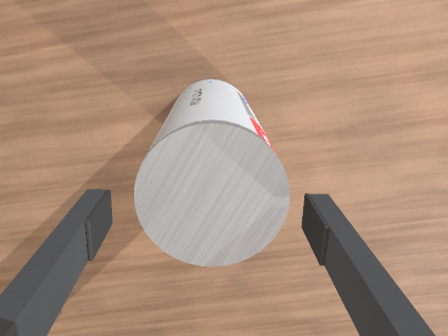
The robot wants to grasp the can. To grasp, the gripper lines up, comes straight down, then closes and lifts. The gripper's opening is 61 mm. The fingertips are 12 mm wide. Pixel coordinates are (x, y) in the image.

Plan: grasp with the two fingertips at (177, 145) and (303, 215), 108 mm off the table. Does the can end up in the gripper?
No.
